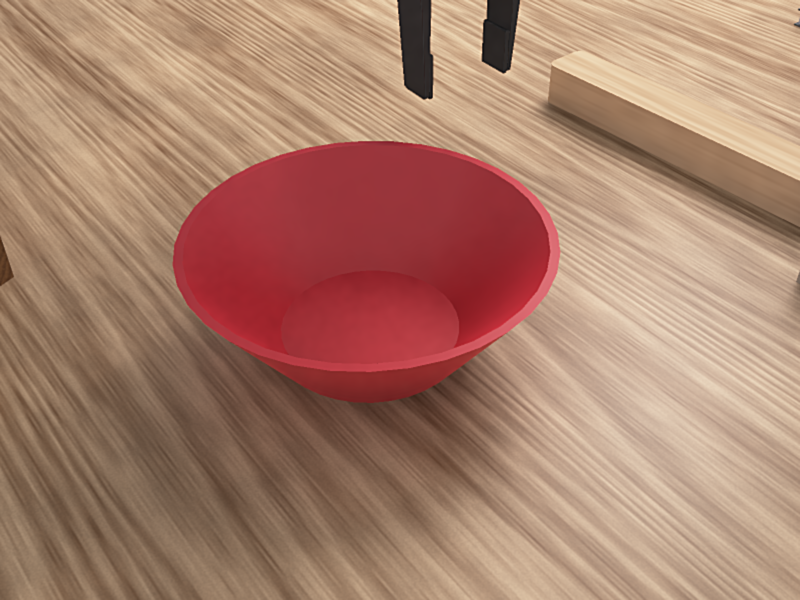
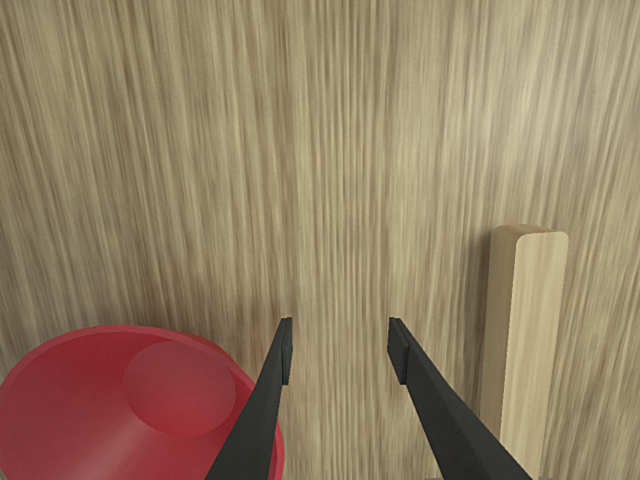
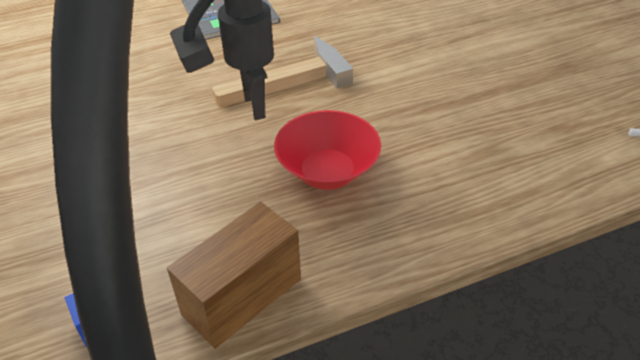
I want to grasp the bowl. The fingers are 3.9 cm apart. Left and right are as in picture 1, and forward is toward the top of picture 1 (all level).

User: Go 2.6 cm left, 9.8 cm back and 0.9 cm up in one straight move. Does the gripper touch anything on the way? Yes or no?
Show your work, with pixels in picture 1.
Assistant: Path of the gripper's tip: (457, 79) to (399, 183)
Height above the table: 5.2 cm to 6.1 cm
Nothing is in the way.
Answer: No
